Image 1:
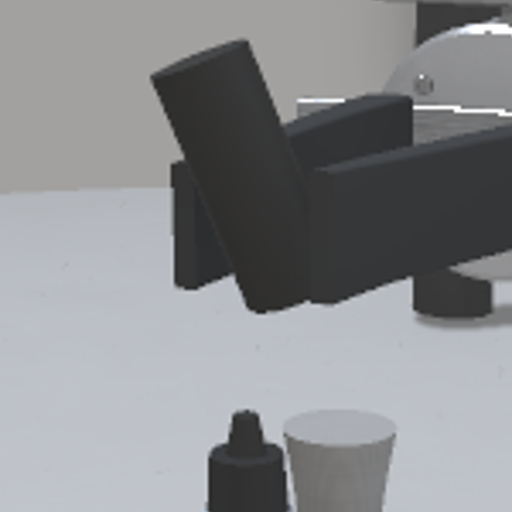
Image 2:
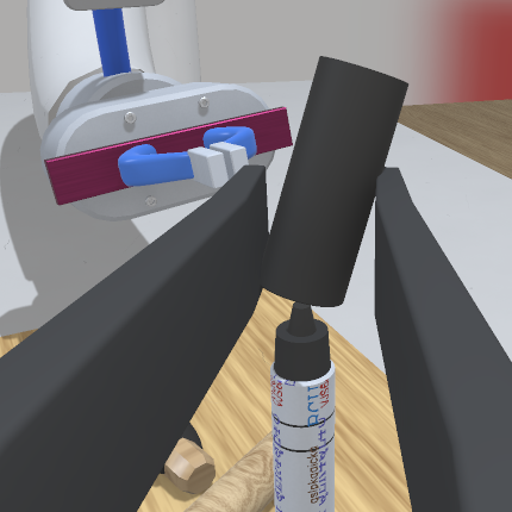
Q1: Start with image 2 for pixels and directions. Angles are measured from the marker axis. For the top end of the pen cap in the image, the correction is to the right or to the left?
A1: left
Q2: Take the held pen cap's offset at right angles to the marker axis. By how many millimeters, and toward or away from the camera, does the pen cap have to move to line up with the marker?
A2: 23.3 mm away from the camera.
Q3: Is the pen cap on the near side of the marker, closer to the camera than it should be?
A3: Yes
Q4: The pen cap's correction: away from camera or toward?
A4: Away from the camera.
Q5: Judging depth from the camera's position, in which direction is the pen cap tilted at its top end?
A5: Away from the camera's position
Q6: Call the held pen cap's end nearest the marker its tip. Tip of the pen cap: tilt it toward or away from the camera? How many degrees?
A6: Away, 10.9°
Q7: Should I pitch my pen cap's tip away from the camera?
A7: Yes.
